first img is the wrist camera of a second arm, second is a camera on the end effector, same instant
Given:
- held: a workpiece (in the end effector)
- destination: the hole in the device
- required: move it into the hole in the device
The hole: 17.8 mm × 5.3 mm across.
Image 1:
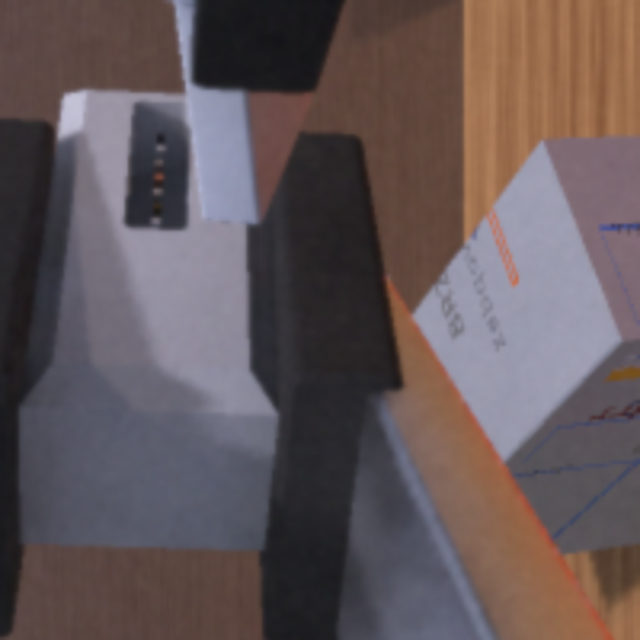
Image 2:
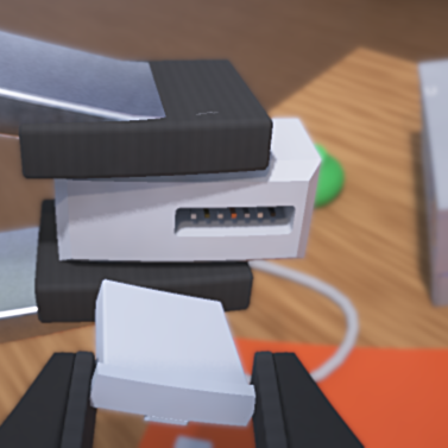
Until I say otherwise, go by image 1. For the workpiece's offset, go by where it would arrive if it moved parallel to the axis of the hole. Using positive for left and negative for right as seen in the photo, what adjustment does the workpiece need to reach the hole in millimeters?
+8.1 mm
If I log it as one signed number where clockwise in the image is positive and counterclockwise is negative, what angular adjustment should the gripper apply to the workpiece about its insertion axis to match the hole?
-16°
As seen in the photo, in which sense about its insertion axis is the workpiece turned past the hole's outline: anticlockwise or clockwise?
clockwise
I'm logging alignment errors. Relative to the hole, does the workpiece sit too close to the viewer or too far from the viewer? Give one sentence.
It sits too close to the viewer.
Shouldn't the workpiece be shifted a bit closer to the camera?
No
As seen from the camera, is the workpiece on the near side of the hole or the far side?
near
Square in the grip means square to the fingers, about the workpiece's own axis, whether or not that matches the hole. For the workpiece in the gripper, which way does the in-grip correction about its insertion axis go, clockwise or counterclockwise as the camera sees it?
counterclockwise
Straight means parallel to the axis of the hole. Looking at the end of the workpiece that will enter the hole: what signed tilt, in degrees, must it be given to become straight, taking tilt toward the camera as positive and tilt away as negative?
-3°
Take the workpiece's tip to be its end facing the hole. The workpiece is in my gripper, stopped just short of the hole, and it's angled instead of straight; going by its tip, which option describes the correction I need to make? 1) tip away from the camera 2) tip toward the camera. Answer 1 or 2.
1
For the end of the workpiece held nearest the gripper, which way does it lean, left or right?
left
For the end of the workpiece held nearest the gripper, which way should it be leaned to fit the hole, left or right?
right
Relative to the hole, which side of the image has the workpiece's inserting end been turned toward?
Right
